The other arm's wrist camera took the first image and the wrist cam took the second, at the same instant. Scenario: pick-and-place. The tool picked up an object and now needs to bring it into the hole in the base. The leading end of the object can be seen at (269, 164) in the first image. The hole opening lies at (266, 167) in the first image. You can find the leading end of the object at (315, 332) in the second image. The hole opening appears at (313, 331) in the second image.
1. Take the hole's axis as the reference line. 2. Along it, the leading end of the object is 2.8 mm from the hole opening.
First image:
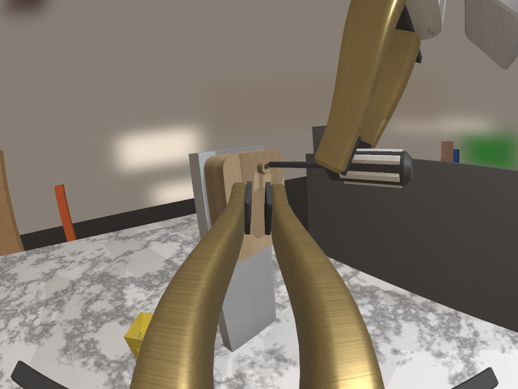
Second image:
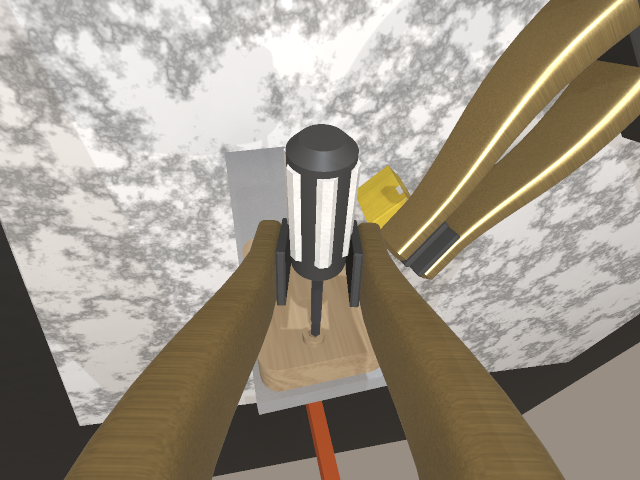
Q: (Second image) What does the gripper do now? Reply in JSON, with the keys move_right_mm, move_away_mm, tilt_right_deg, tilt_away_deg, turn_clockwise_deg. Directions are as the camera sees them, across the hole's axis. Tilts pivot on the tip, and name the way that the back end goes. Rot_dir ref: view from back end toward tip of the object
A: {"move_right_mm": -0.6, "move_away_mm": 1.9, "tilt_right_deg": 1, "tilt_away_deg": 1, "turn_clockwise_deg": -12}
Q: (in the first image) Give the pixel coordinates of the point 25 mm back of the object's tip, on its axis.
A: (301, 164)
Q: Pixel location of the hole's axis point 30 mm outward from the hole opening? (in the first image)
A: (304, 168)
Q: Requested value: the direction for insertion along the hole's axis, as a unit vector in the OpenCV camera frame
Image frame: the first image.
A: [-0.72, -0.10, 0.69]
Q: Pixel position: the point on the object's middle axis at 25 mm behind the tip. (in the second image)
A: (316, 296)
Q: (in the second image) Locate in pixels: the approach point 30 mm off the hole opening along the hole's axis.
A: (316, 287)
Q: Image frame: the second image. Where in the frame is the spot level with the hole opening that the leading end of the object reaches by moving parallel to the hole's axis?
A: (315, 336)
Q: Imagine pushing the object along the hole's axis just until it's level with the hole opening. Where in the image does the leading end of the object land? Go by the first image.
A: (266, 164)
